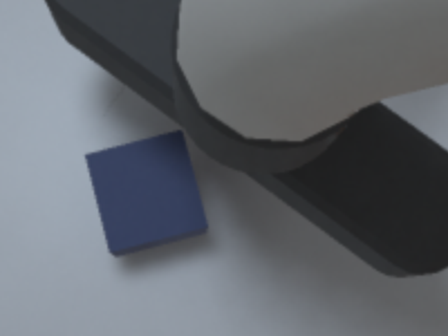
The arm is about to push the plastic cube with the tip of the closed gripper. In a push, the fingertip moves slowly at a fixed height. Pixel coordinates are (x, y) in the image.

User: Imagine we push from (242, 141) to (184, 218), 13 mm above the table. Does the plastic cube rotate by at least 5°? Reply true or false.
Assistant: true
